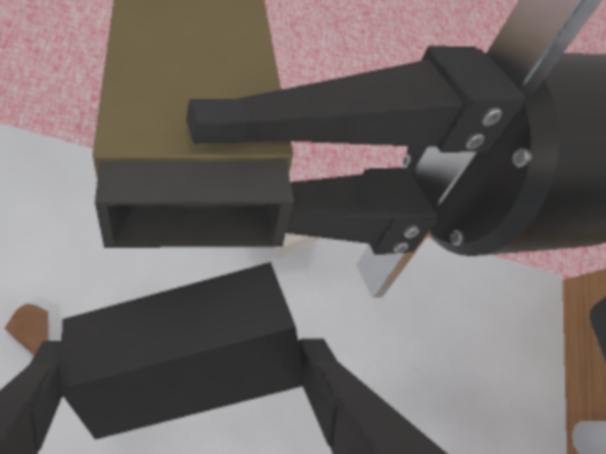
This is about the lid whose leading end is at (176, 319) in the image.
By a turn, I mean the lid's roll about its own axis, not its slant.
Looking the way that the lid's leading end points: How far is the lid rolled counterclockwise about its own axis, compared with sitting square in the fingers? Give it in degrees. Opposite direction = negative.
14

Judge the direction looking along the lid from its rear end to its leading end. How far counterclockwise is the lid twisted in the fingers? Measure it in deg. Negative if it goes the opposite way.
14

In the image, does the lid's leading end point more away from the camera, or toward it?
away

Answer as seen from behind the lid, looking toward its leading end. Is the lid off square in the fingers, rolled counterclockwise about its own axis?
yes
